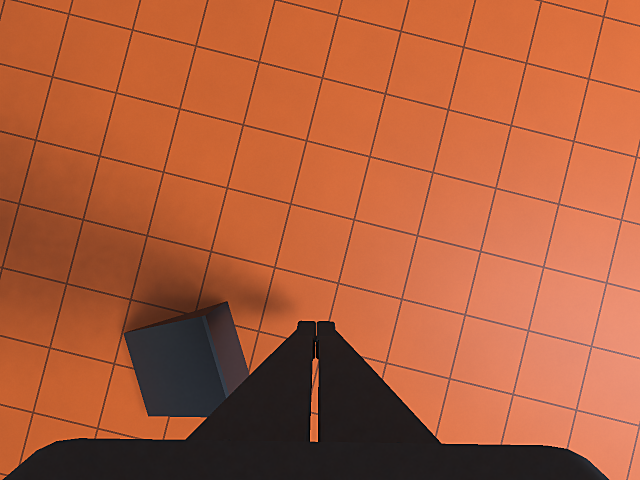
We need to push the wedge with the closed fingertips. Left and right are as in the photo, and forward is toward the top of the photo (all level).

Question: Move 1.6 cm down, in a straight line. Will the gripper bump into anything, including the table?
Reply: No.
